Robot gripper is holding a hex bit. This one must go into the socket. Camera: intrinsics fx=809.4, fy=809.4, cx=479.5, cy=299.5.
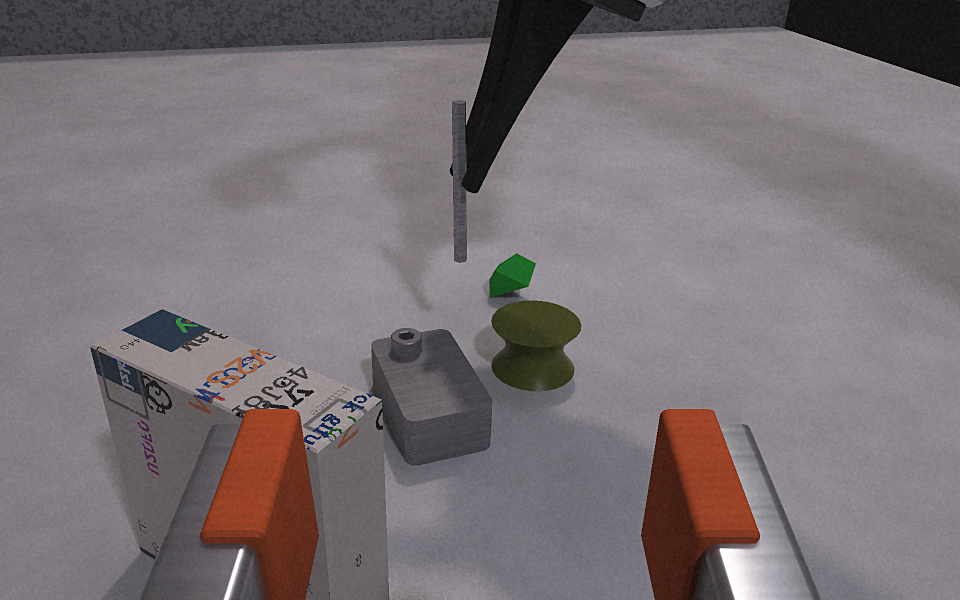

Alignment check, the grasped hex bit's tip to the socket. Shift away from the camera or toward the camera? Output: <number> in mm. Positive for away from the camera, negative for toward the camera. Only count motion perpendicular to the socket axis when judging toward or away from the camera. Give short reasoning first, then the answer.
Leading end at [460, 260], socket at [406, 335]
Gap along the axis ≈ 19.2 mm
Pushed straight in, it lands at [459, 300]
Its miss has a component of 34.9 px away from the camera
Scale that way ≈ 1.25 px/mm
Offset = 34.9 / 1.25 = 27.9 mm
Final answer: -27.9
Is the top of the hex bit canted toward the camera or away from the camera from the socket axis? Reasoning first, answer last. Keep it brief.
Leading end at [460, 260]
50 mm back along its center line: [459, 142]
If it were straight, that would be at [462, 145]
The difference has a component of 3.4 px away from the camera
At about 0.85 px/mm, that's 3.4 / 0.85 = 4.0 mm
Its top leans asin(4.0 / 50) = 5° that way, so its leading end points toward the camera
Final answer: away
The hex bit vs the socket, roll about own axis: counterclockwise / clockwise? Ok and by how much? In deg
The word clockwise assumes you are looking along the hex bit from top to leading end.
Hard to tell from this view: somewhere between 12° clockwise and 19° counterclockwise. A closer look or another angle would help.
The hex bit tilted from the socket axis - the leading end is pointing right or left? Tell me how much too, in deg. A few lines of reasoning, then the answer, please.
Leading end at [460, 260]
50 mm back along its center line: [459, 142]
If it were straight, that would be at [462, 145]
The difference has a component of 3.4 px left
At about 2.57 px/mm, that's 3.4 / 2.57 = 1.3 mm
Its top leans asin(1.3 / 50) = 1° that way, so its leading end points right
Final answer: right, 1°
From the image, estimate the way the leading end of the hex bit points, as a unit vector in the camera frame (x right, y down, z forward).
[0.00, 0.90, 0.43]
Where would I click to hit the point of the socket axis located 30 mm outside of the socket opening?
[405, 268]
